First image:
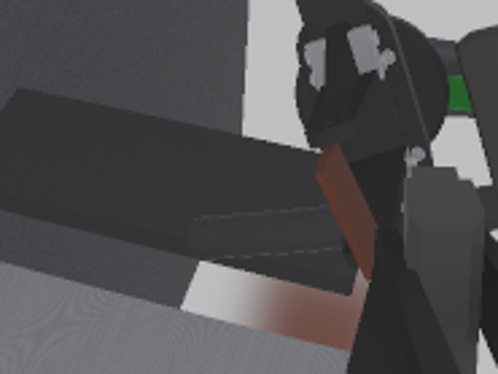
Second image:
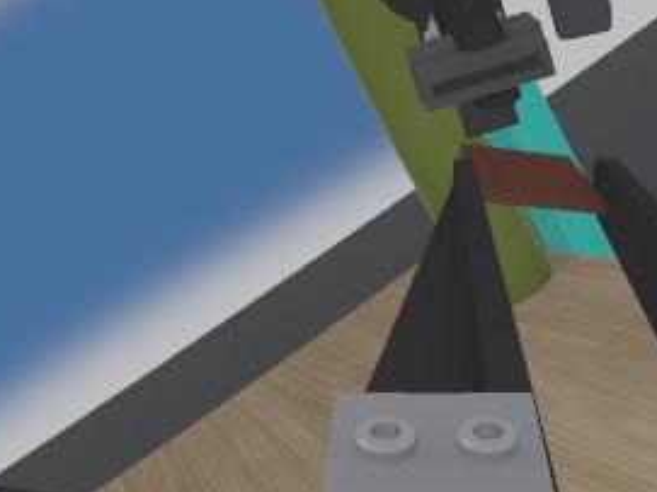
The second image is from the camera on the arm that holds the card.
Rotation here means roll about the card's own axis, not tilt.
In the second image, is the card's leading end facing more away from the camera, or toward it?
away

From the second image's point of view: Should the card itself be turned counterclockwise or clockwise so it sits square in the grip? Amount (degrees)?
8° counterclockwise
